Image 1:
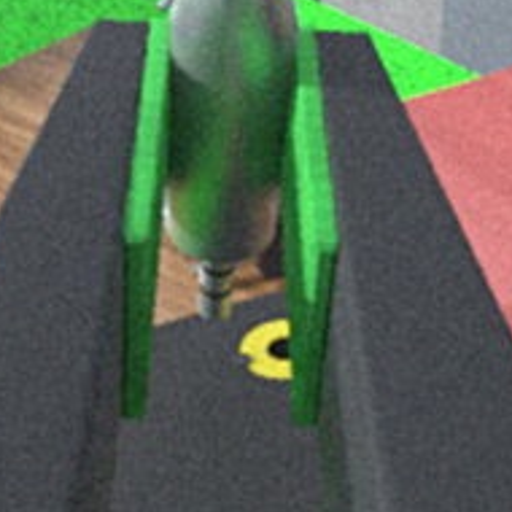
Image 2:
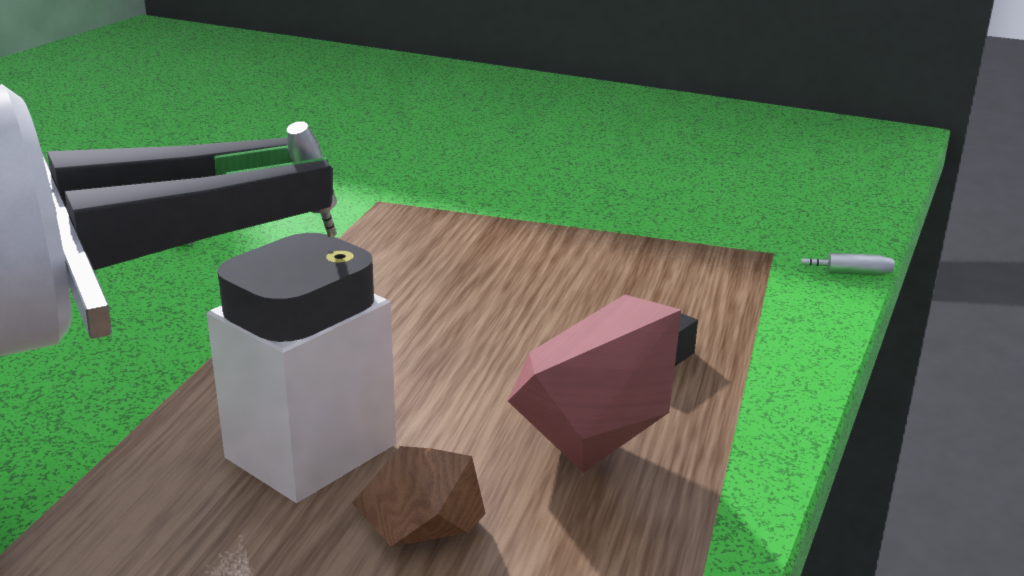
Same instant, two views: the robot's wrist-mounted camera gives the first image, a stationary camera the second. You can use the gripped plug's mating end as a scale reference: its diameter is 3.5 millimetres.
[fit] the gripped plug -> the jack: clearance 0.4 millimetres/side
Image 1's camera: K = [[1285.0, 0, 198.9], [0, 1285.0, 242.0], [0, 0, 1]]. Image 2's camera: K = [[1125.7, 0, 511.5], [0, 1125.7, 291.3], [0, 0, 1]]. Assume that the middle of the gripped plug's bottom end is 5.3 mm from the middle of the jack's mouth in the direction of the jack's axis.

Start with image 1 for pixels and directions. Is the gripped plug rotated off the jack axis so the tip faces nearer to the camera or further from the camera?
further
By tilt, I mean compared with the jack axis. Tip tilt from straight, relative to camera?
16° away from the camera.
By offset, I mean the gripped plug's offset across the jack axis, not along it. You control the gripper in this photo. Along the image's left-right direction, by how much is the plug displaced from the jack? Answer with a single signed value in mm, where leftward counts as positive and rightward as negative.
+7.0 mm
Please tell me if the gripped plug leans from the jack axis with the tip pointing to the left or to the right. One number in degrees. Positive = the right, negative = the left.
-7
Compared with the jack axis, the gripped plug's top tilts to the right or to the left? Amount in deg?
7° right
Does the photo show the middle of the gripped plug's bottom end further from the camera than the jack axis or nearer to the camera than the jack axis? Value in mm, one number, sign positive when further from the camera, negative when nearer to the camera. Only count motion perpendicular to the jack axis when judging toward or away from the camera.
0.7
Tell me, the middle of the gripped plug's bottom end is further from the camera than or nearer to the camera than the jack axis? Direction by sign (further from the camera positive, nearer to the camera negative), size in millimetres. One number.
0.7
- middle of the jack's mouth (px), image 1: (285, 348)
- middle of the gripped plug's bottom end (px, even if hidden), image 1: (214, 310)
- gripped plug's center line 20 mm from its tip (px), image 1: (223, 179)
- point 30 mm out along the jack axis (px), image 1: (266, 97)
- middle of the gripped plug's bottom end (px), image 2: (332, 235)
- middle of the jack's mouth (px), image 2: (339, 256)
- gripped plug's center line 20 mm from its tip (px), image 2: (317, 190)
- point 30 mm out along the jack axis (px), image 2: (334, 177)
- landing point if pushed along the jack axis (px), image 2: (333, 248)
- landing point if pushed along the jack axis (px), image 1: (219, 350)
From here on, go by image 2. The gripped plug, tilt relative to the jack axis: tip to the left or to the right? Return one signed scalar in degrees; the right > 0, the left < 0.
12
